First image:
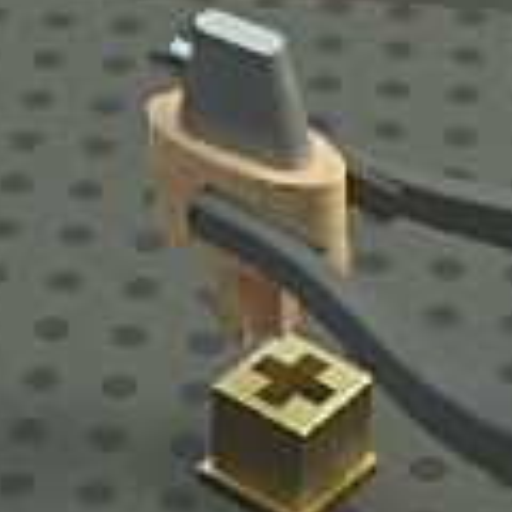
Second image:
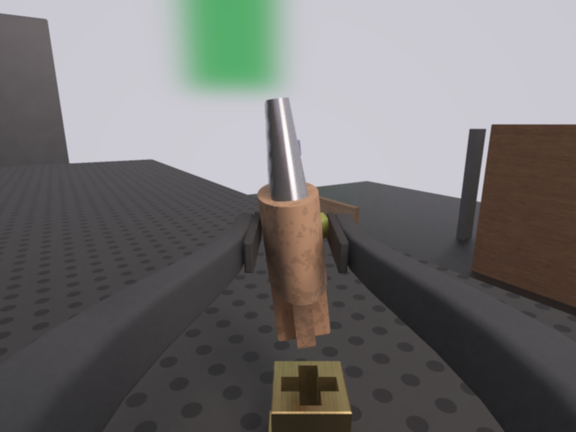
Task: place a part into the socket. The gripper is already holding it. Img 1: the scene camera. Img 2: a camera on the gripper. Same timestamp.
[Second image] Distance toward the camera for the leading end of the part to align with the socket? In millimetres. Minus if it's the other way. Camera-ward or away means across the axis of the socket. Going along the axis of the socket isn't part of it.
9.9

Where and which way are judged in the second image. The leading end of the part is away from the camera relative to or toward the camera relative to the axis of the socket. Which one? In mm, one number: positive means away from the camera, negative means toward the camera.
9.9

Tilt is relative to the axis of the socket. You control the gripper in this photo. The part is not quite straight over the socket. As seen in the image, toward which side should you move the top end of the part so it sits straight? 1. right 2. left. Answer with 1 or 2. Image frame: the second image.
1

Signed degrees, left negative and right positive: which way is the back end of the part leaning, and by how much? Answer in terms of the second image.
-7°
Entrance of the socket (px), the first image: [293, 379]
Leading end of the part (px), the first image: [254, 317]
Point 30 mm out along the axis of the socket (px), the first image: [299, 273]
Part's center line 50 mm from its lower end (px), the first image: [245, 145]
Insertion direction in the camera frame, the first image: [-0.02, 0.76, 0.65]
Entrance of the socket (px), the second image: [309, 383]
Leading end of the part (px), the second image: [303, 332]
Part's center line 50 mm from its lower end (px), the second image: [287, 197]
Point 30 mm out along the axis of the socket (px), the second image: [310, 304]
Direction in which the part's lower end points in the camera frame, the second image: [0.11, 0.96, 0.25]
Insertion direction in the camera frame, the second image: [0.00, 0.97, 0.25]
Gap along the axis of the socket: 13.3 mm
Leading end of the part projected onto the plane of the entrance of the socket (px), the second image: [303, 364]
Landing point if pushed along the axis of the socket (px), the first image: [252, 364]
